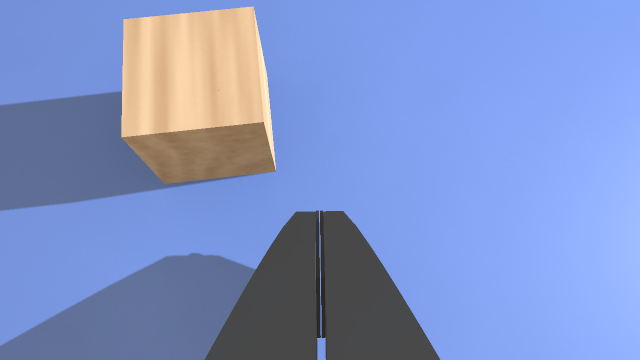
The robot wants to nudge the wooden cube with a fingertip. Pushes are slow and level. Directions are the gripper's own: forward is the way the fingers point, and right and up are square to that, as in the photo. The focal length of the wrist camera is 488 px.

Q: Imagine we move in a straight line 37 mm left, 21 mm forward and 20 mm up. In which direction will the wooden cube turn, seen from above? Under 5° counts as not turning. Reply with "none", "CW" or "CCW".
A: CW
